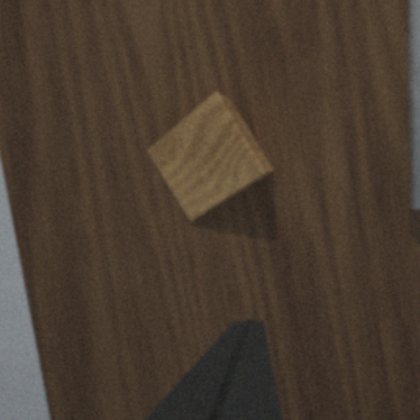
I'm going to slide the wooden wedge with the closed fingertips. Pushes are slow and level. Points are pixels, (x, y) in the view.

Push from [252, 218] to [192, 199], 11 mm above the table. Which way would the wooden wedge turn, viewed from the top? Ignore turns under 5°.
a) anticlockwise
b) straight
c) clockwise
c
